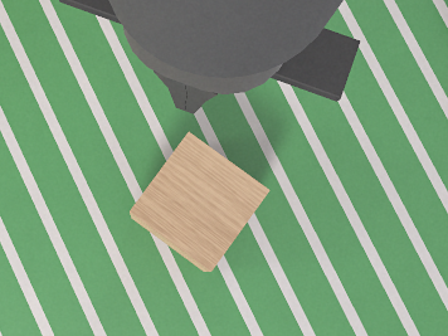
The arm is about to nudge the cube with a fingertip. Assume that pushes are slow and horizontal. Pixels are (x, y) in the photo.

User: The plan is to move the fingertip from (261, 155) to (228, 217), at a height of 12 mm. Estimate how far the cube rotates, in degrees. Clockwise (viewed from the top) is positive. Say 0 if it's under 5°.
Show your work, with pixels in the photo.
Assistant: In the photo, it goes mostly down.
The center of mass is at (196, 205).
The push's line passes right of the center of mass.
Pushing down, right of the center of mass, turns it clockwise.
Answer: 34
